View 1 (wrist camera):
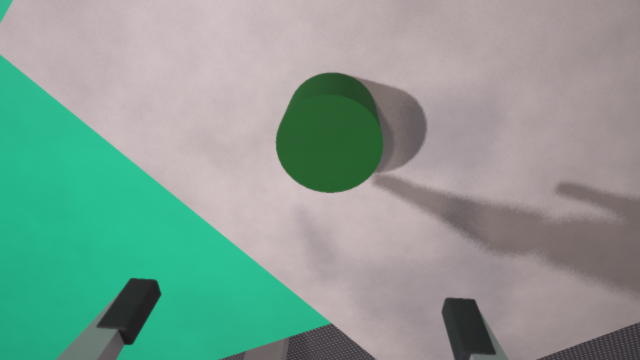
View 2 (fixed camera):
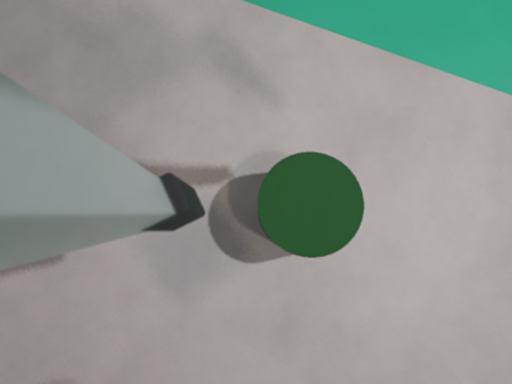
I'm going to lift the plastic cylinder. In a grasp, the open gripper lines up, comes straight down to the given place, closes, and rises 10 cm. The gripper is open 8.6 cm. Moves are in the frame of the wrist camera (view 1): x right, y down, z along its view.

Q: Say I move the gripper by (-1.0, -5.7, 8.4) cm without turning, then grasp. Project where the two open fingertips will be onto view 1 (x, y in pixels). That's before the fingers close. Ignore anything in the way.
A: (212, 135) and (370, 142)

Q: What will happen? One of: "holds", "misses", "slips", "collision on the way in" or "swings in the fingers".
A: collision on the way in
